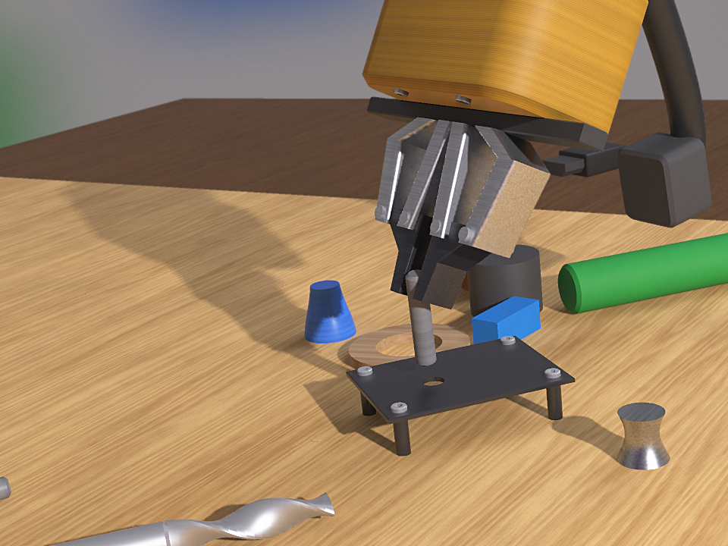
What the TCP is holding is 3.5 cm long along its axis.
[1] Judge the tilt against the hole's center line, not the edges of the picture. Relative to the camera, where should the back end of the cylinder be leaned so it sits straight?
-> Away from the camera
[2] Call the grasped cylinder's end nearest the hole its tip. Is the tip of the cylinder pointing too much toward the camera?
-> No
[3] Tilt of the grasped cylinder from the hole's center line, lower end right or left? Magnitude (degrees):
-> right, 1 deg
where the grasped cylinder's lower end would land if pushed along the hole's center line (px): (427, 376)
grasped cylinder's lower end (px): (426, 362)
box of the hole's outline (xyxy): [421, 376, 444, 385]
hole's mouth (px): (433, 381)
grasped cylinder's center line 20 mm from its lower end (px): (420, 312)
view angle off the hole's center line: 68 deg
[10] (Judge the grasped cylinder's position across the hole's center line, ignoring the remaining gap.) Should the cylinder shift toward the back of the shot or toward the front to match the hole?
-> Toward the front
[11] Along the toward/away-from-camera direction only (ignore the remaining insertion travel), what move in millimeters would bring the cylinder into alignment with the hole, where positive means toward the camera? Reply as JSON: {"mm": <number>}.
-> {"mm": 4.6}
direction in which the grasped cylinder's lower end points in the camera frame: [0.12, 0.88, 0.46]
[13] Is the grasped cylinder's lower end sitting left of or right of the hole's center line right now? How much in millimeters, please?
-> left, 1.7 mm
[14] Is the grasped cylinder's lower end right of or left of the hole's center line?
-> left
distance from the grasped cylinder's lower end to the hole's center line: 4.9 mm
